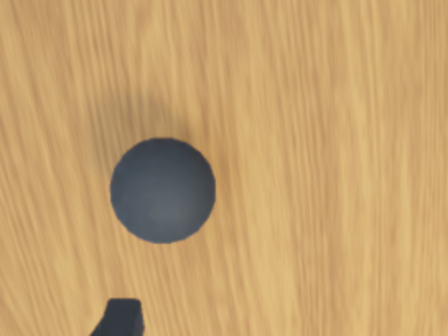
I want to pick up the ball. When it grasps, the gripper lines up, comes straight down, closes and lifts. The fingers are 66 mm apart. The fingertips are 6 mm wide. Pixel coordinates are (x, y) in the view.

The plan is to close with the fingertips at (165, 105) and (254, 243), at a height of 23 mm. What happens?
A finger catches its edge, and pushes it aside.
